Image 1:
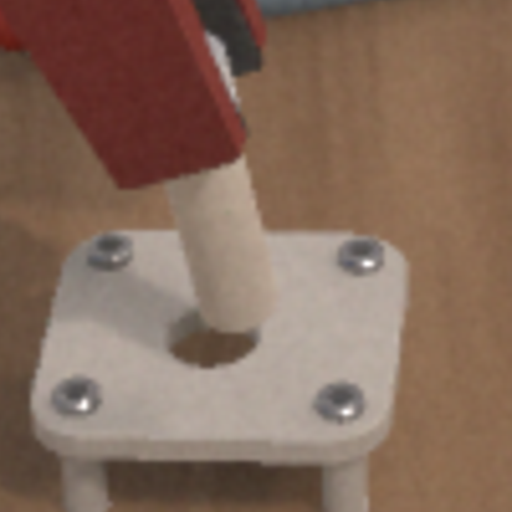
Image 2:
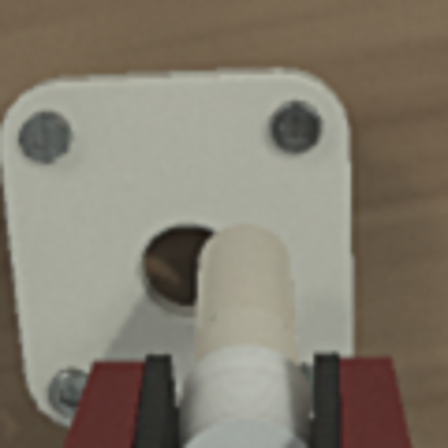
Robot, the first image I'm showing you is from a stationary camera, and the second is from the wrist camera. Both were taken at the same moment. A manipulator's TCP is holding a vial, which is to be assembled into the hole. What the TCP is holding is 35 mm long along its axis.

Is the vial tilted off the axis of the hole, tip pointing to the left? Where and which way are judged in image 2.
Yes
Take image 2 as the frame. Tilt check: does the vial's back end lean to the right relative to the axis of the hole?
Yes
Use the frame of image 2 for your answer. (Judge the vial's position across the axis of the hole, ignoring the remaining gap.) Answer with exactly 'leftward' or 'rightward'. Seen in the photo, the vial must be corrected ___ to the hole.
leftward
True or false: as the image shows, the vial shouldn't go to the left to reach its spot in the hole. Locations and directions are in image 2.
False
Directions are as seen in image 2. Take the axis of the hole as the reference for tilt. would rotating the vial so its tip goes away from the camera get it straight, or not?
yes
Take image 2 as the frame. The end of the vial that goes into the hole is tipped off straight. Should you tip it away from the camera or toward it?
away
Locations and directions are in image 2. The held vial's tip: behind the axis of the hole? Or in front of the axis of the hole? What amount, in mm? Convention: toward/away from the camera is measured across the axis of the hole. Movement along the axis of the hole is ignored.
6 mm in front
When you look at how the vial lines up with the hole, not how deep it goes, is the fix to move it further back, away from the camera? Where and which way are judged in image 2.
Yes
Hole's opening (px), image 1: (211, 334)
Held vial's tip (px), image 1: (241, 308)
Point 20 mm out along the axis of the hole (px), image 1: (201, 195)
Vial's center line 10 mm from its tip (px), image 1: (223, 241)
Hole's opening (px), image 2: (187, 273)
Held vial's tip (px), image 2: (245, 260)
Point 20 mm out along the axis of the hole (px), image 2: (167, 348)
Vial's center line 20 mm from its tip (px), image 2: (245, 369)
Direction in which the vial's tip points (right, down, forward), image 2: [-0.04, -0.52, 0.85]
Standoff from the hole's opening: 10 mm
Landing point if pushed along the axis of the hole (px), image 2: (250, 229)
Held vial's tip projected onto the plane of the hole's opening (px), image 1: (245, 375)
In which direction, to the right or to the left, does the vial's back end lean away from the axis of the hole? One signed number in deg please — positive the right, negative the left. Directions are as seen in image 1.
-8
